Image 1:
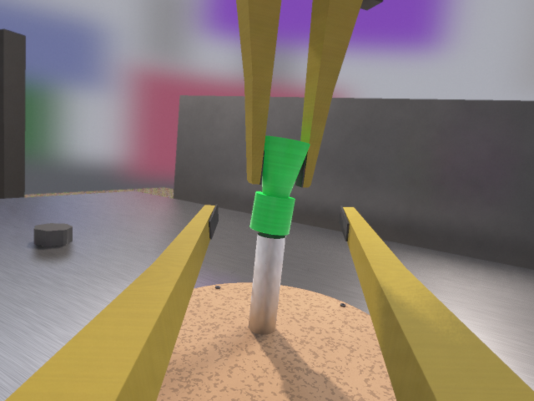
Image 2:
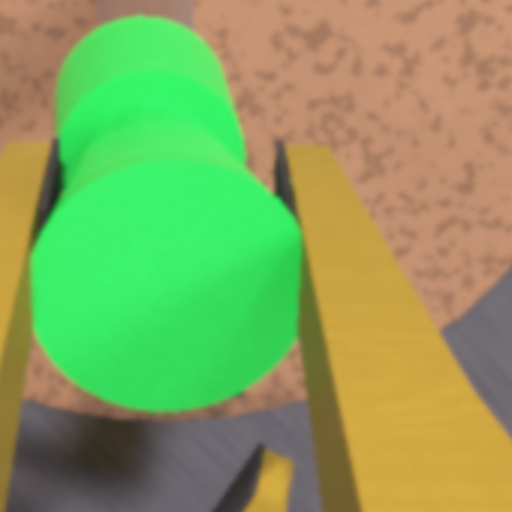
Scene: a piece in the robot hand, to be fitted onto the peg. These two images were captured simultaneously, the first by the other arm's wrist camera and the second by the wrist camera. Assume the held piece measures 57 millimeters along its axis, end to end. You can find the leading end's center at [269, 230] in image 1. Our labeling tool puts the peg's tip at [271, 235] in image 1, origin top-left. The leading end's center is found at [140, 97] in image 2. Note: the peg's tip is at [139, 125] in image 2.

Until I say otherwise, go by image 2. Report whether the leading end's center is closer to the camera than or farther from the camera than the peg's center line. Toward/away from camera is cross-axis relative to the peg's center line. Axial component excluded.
Closer
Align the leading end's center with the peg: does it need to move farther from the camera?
Yes
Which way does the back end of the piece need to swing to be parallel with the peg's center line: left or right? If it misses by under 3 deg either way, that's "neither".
Left
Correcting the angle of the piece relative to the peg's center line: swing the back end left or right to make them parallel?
Left
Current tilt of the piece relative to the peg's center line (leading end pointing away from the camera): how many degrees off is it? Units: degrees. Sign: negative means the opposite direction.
0
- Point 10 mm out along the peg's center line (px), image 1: [273, 219]
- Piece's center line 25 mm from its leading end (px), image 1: [276, 191]
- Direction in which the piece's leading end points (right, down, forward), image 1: [-0.17, 0.98, 0.10]
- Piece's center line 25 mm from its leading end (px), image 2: [151, 169]
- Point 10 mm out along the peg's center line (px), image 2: [137, 152]
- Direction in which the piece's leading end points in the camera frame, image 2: [-0.04, -0.38, 0.92]
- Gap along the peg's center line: 1.7 mm
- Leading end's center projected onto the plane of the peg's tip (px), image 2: [141, 93]
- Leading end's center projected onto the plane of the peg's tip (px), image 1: [269, 233]
